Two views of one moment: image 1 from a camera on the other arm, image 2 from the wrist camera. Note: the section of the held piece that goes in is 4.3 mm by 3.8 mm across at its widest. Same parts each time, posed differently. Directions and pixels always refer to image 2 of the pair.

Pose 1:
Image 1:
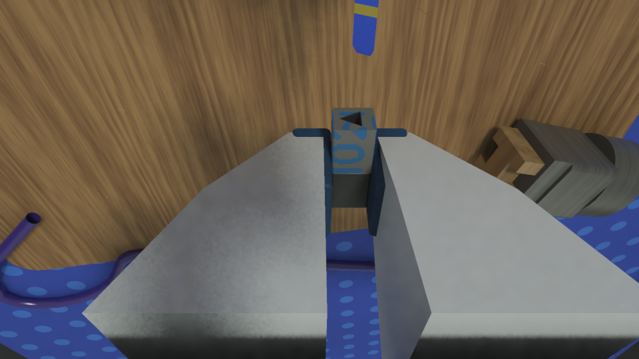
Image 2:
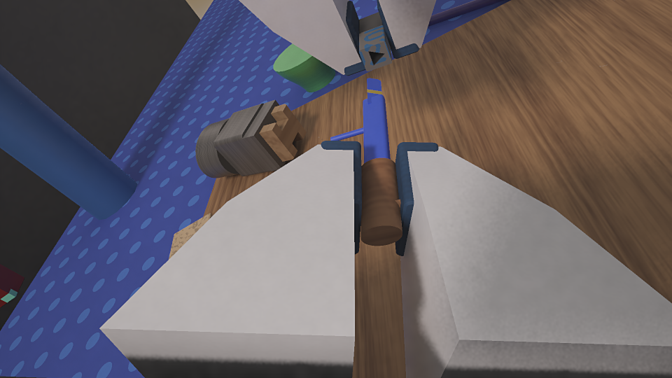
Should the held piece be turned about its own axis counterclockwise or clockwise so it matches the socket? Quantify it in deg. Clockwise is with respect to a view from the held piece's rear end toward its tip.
counterclockwise, 0.5°

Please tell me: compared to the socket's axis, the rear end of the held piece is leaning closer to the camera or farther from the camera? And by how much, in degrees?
closer, 0.1°

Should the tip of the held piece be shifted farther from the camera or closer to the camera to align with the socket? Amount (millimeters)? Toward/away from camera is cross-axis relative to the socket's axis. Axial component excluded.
farther, 0.2 mm

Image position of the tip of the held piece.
[372, 80]

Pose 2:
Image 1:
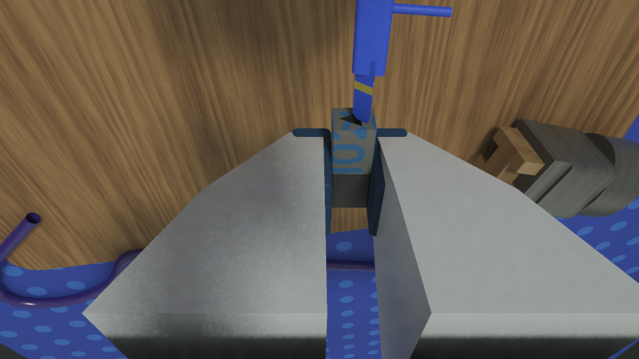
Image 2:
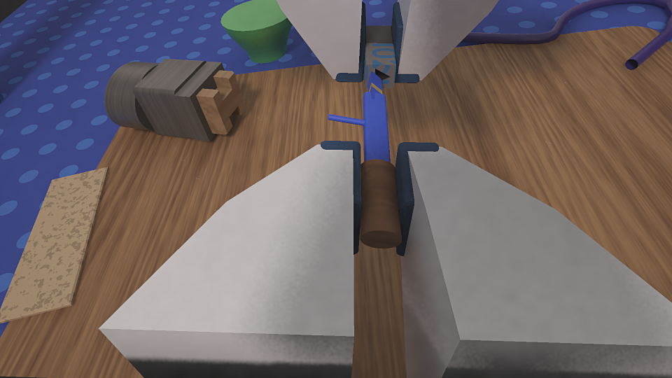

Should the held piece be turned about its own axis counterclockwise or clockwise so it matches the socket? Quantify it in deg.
counterclockwise, 10.9°

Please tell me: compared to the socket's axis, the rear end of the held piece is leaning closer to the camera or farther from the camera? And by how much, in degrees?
0.0°

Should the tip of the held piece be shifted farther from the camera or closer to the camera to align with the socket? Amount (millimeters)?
farther, 0.8 mm

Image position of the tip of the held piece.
[373, 75]
